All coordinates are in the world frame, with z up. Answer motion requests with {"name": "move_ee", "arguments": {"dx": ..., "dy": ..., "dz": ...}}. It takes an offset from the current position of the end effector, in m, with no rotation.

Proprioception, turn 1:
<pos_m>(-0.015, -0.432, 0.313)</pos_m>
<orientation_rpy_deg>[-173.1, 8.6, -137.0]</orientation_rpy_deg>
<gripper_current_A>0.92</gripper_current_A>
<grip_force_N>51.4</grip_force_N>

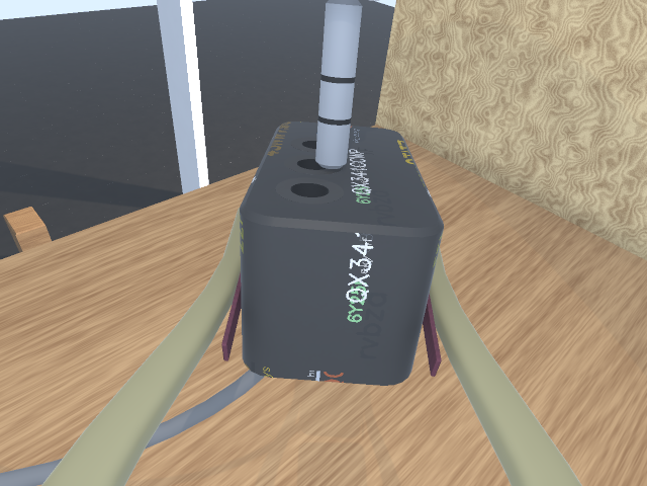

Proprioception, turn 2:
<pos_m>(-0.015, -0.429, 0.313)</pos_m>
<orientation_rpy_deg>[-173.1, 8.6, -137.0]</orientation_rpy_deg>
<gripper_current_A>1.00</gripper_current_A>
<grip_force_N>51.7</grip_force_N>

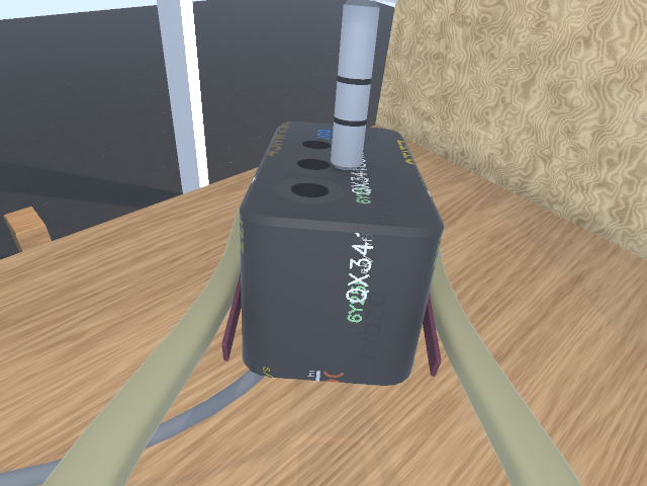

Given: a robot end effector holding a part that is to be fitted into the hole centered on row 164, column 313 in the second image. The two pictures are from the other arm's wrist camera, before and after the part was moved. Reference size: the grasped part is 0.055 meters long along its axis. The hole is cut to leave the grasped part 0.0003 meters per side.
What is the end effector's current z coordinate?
0.313
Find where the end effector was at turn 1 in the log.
(-0.015, -0.432, 0.313)
